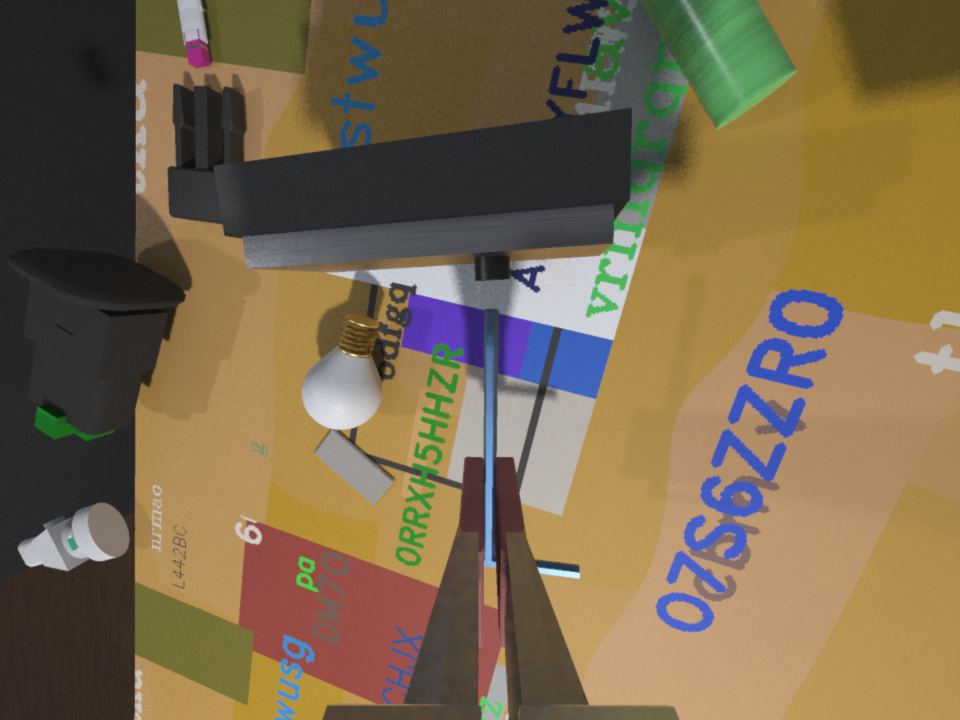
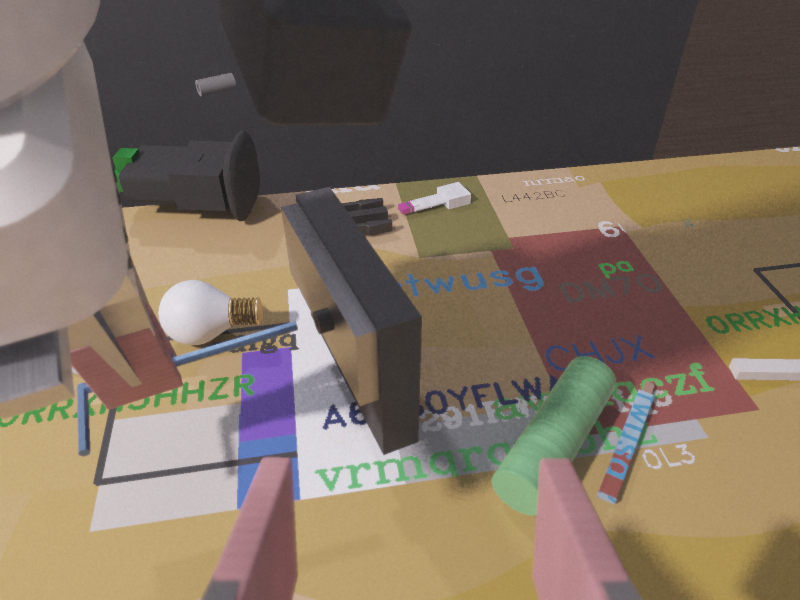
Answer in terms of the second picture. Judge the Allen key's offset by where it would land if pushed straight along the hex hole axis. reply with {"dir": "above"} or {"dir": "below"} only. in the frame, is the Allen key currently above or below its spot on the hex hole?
{"dir": "above"}
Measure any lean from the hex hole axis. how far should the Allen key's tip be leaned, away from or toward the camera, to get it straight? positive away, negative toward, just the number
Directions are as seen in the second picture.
+5°
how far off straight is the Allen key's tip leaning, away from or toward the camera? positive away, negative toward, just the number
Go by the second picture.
-5°
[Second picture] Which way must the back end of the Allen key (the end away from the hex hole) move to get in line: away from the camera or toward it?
Toward it
